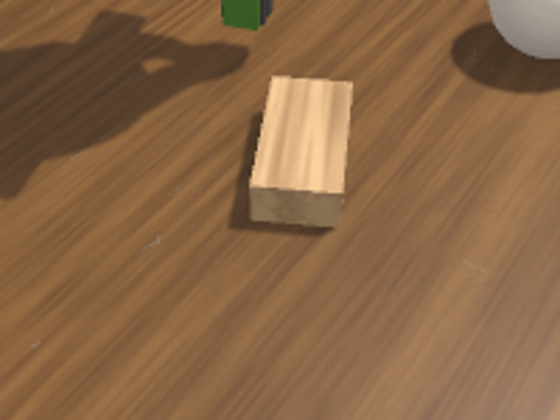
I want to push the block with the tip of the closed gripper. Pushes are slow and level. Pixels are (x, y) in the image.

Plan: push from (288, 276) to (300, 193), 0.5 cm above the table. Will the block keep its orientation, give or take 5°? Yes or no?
Yes
